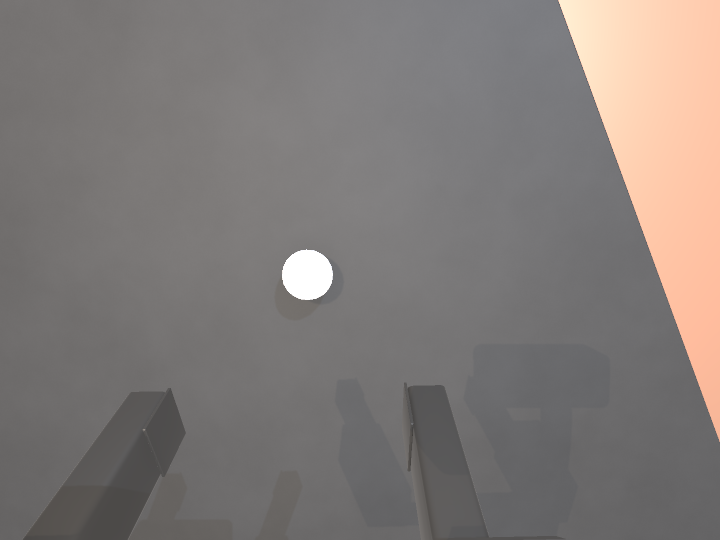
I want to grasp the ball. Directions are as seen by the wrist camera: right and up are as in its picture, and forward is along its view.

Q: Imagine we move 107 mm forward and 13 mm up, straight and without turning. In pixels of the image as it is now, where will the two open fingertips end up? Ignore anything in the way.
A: (268, 318) and (380, 316)

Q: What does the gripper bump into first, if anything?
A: Nothing

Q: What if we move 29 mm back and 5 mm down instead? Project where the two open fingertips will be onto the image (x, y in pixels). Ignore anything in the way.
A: (111, 485) and (418, 479)

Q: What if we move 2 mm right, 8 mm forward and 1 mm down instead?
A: (198, 404) and (406, 399)

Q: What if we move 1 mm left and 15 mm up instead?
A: (174, 358) and (398, 353)

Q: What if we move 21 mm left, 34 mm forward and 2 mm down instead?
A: (167, 381) and (337, 377)

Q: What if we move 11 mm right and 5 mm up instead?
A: (215, 392) and (439, 387)

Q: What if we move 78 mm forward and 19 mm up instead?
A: (254, 313) and (384, 311)

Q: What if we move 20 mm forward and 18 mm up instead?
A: (208, 337) and (396, 333)

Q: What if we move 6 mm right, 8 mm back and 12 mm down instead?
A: (184, 464) and (426, 459)
